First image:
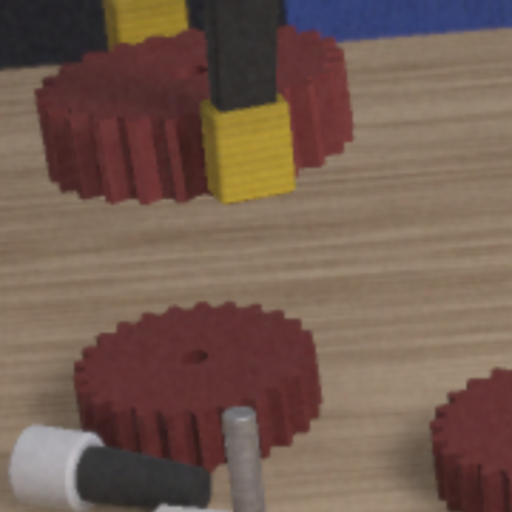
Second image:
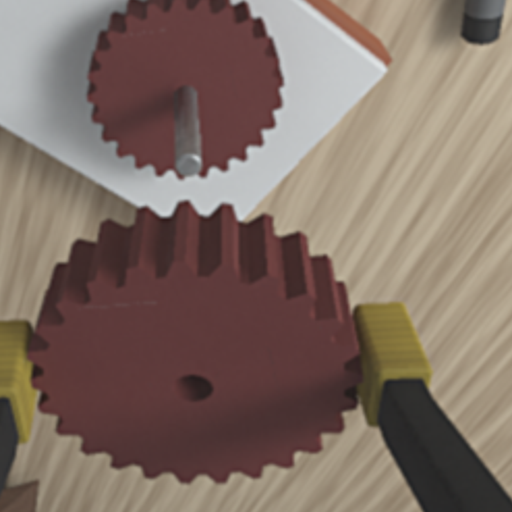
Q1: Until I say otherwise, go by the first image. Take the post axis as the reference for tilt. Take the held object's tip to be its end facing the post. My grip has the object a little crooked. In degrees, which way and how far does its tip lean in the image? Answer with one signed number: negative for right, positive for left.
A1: -2.6°

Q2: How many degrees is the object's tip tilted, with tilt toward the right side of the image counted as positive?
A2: 2.6°

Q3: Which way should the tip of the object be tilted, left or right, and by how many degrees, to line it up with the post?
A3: Left, 2.6 degrees

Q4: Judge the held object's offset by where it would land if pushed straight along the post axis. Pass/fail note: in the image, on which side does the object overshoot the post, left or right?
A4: Left

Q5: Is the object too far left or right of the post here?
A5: left

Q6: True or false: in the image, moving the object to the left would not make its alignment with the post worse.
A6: False

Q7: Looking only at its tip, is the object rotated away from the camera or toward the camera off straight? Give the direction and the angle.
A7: Toward the camera, 3.0°

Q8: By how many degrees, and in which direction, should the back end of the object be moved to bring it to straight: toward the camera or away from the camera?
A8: 3.0°, toward the camera
